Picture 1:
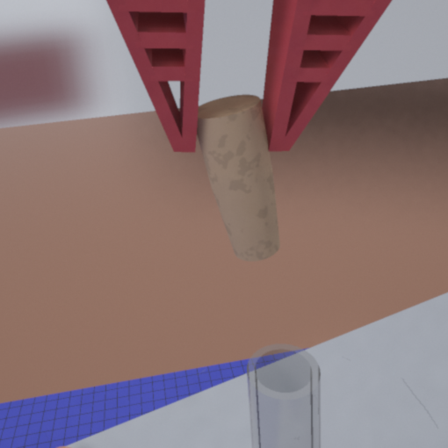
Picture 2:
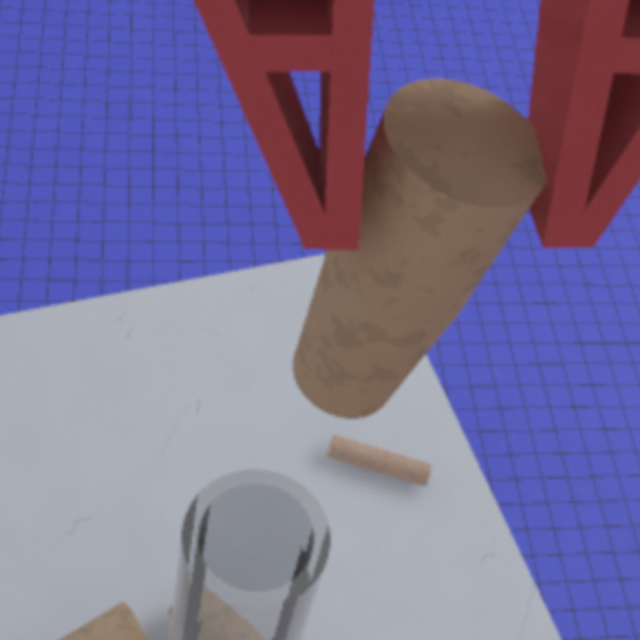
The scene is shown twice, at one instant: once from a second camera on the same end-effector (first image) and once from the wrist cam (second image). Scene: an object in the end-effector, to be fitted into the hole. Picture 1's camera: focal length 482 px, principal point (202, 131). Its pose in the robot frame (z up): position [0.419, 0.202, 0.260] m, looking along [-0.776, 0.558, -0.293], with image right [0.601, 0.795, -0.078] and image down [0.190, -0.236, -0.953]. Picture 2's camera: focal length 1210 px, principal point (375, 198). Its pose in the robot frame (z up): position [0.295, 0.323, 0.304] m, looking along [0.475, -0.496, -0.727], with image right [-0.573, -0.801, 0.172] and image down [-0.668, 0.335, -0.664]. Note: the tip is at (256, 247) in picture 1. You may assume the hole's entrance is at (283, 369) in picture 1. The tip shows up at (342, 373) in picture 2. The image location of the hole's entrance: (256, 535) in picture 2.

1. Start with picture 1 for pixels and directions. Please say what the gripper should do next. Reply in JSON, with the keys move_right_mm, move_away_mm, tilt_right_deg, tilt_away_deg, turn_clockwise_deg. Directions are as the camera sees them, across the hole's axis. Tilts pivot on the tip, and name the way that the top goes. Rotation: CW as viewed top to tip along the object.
{"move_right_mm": 5.1, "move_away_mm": 1.2, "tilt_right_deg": 8, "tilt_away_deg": 2, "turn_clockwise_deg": 0}
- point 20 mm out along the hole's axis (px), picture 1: (280, 304)
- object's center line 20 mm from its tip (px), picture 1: (239, 170)
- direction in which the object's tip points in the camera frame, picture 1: [0.22, 0.92, 0.31]
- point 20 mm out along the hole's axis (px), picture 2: (274, 454)
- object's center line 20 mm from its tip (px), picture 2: (406, 253)
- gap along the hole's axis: 36.5 mm
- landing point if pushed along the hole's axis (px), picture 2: (298, 535)
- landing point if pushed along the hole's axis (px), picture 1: (263, 372)
